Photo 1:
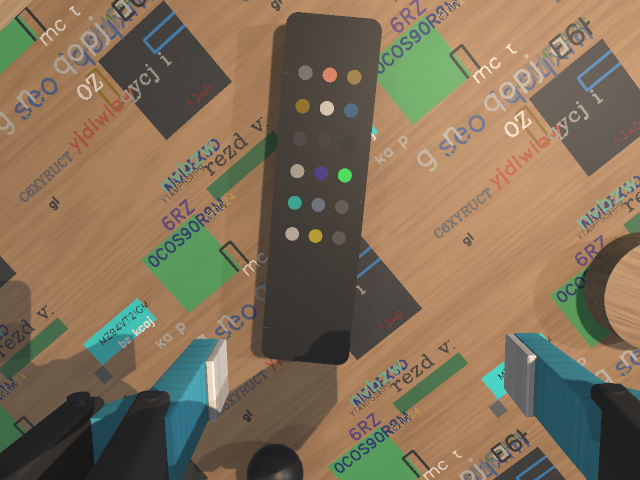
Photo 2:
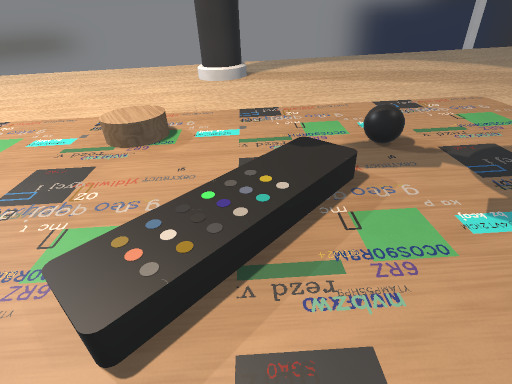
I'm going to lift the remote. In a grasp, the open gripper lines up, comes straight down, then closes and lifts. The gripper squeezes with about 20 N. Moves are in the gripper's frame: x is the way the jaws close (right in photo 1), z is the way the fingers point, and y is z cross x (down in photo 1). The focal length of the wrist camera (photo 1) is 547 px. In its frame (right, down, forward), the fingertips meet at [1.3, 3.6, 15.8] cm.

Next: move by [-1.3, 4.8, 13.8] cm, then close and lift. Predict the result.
It's held firmly, and lifts cleanly.
